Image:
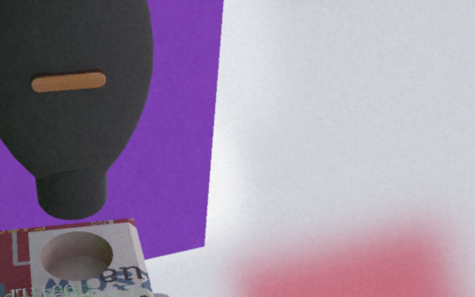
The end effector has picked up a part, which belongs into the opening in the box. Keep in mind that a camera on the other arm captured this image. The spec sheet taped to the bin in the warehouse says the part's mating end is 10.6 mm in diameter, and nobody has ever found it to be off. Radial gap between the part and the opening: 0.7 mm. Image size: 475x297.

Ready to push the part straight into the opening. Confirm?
Yes. It's lined up and straight, so push it straight in.
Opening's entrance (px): (76, 255)
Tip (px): (72, 199)
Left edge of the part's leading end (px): (39, 201)
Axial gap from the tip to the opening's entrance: 11.6 mm
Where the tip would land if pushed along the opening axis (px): (76, 255)
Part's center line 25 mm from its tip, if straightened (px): (61, 40)
